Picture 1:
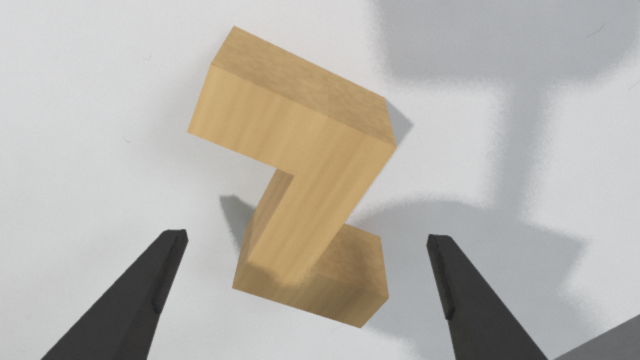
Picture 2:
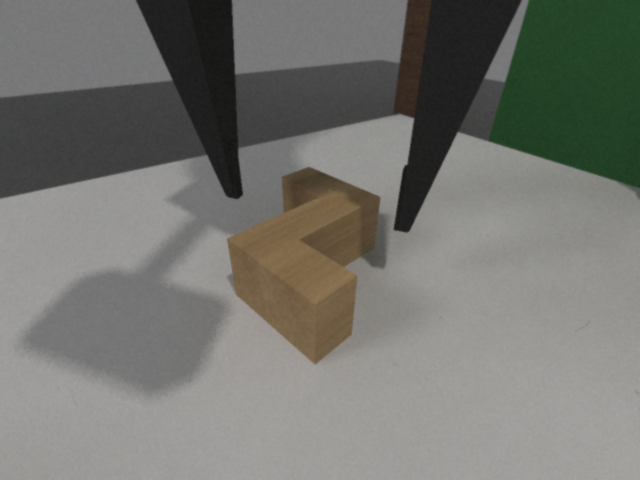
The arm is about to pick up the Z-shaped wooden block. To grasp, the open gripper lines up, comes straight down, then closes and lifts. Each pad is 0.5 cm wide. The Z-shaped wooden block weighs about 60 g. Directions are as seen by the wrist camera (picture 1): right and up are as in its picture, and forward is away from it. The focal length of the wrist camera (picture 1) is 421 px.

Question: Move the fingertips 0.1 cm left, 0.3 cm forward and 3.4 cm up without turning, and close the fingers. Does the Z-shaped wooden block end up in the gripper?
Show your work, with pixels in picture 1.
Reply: Open fingertips: (186, 133) and (421, 138)
Their height above the table: 0.9 cm
Way in: clear.
The fingers overlap it by 2.3 cm from their tips.
Width at the pads: 3.1 cm
Once gripped, the pads press on it about 20° from head-on.
Weight: about 60 g
Center of mass: (305, 196), 2.2 cm horizontally from the middle of where it's gripped
The pads can hold that.
Answer: Yes

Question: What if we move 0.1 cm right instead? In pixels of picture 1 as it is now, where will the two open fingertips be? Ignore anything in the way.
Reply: (189, 234) and (429, 239)

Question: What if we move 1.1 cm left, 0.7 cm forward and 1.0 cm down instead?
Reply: (162, 261) and (391, 265)
